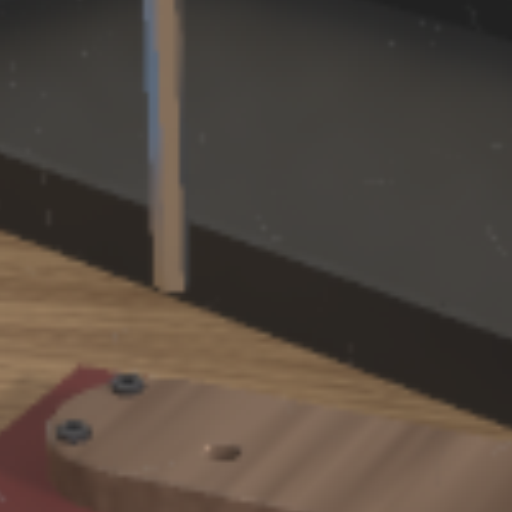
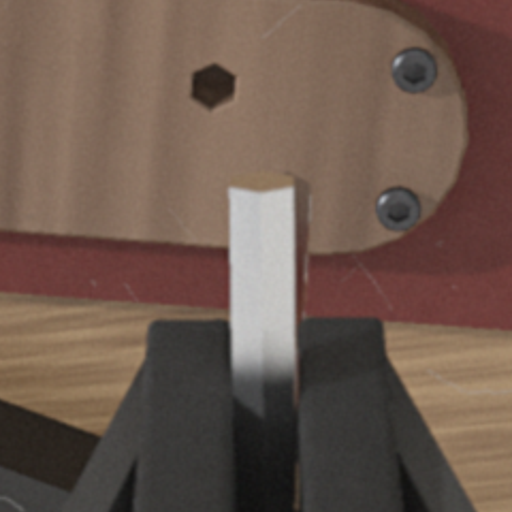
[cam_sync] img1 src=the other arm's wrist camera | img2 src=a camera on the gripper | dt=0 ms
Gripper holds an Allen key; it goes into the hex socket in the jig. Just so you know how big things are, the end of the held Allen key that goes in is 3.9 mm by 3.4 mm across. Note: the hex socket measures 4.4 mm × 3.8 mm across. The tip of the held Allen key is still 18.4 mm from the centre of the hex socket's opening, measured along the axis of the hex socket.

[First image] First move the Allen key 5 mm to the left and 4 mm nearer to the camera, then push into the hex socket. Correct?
No. That move goes the wrong way. Swing the Allen key's rear end 6° further from the camera, pivoting on its leading end. Turn it 6° clockwise, as seen from its rear end. Shift the Allen key 5 mm to the right and 4 mm nearer to the camera. Then slide it straight in.
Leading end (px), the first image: (172, 286)
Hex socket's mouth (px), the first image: (223, 452)
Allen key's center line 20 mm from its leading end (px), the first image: (166, 119)
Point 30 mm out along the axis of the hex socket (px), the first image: (215, 200)
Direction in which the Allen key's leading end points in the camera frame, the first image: [-0.01, 0.80, 0.60]
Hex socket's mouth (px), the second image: (213, 87)
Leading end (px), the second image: (289, 194)
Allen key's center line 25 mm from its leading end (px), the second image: (279, 311)
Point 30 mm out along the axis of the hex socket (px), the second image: (207, 230)
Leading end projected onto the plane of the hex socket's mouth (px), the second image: (285, 110)
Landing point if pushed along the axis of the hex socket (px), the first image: (178, 435)
